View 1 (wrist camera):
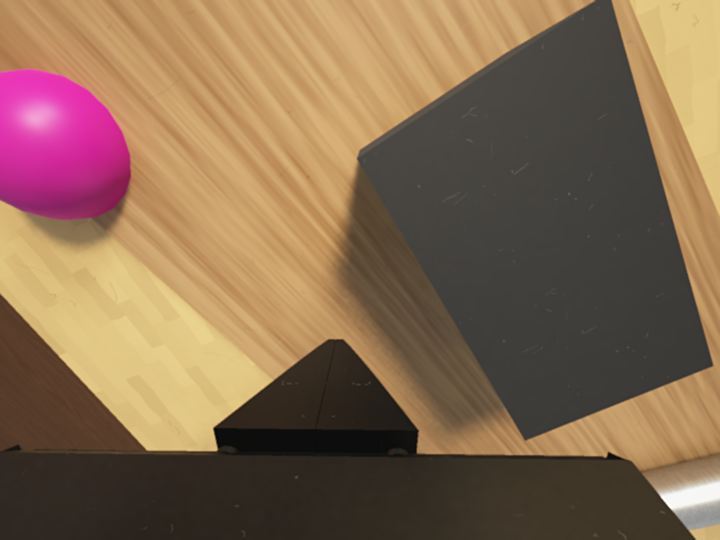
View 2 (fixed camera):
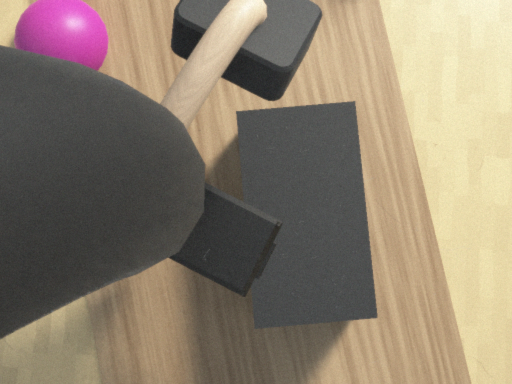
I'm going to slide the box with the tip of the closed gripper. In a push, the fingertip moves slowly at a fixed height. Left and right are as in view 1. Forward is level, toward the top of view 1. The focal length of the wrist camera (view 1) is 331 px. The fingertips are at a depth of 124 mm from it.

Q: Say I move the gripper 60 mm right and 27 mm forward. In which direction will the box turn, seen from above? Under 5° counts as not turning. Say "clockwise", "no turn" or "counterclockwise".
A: no turn

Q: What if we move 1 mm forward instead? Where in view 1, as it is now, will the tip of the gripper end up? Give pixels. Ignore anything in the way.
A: (336, 347)

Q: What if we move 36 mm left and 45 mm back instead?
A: (254, 436)
